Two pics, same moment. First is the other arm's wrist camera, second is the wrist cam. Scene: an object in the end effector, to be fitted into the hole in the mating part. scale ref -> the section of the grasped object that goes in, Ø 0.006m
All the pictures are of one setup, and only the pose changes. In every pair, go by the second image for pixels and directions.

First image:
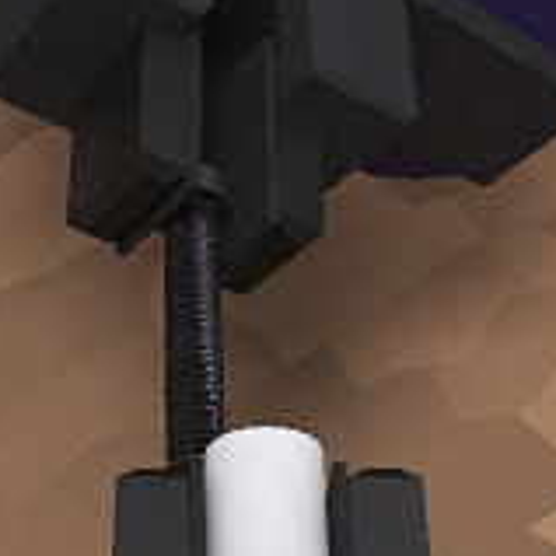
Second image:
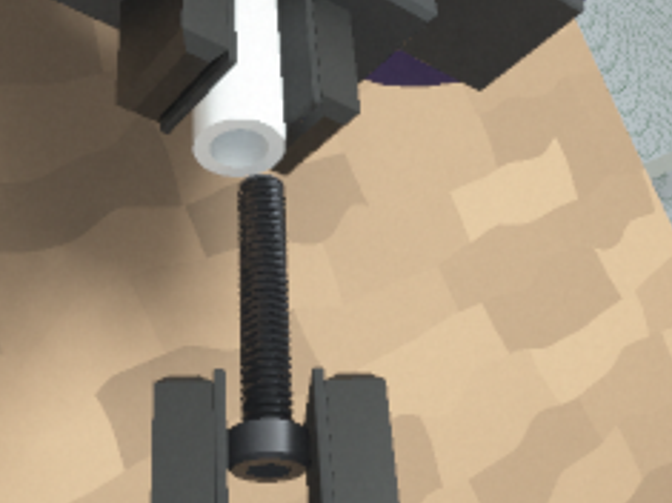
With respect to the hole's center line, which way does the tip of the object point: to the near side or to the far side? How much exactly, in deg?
3.2° to the near side
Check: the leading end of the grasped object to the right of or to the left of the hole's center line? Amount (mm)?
2.5 mm right
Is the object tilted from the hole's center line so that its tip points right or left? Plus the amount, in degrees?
0.9° right
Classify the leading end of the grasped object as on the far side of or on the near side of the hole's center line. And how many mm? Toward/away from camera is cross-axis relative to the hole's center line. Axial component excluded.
7.2 mm to the far side
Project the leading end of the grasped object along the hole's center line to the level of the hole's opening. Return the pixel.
(261, 184)
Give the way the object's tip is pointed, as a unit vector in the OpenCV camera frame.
[0.01, -0.88, 0.47]

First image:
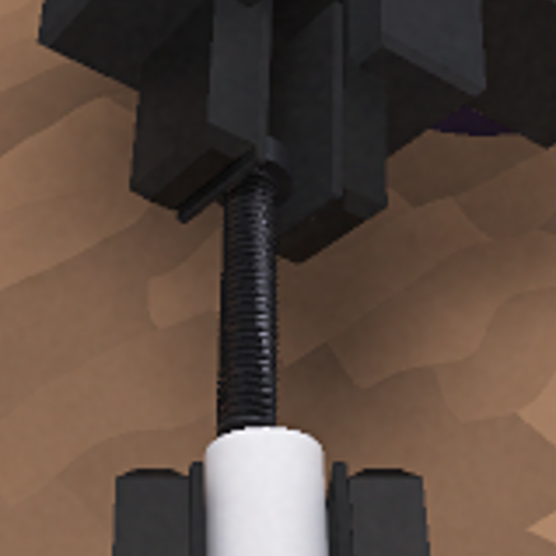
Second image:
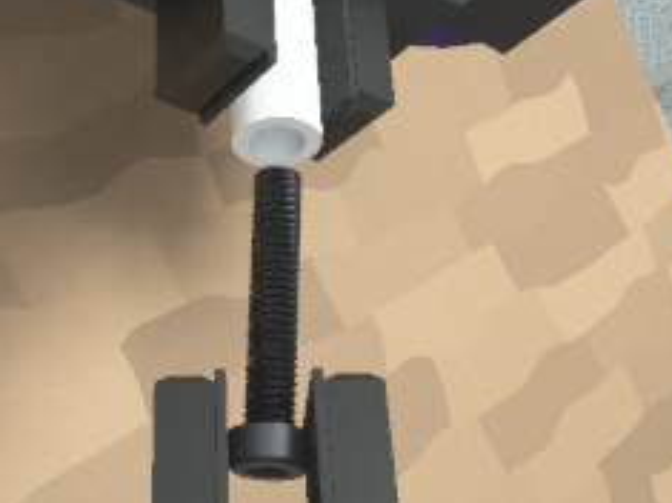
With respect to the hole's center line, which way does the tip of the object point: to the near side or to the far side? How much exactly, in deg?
2.1° to the near side
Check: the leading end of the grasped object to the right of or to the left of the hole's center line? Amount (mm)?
0.1 mm left
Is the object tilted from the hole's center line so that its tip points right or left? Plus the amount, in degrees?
4.1° right
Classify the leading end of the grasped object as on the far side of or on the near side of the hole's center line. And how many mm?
2.5 mm to the far side
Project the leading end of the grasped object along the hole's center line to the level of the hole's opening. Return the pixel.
(277, 154)
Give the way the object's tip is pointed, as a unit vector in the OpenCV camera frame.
[0.06, -0.91, 0.40]
